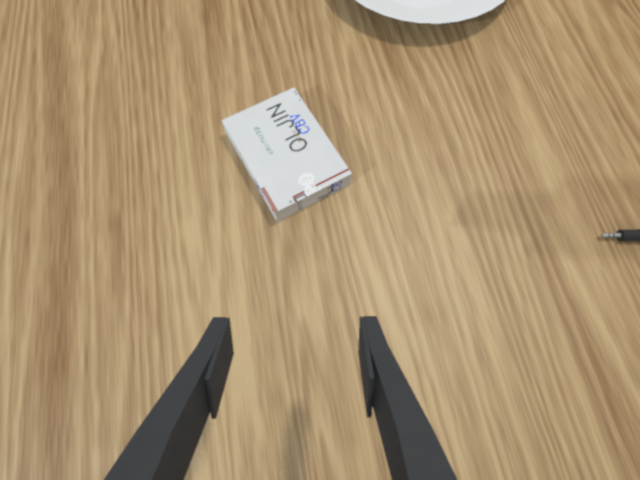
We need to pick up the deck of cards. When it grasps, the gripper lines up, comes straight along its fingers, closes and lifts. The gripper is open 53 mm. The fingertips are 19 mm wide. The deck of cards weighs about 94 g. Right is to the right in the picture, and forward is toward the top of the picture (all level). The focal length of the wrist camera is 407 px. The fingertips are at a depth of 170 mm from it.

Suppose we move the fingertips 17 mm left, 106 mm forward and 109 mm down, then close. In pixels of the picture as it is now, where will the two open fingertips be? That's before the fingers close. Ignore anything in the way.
(248, 209) and (318, 209)

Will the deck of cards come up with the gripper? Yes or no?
No

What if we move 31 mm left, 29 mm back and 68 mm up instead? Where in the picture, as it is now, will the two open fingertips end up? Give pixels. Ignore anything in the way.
(33, 426) and (258, 424)

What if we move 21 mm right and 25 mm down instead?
(287, 341) and (398, 341)
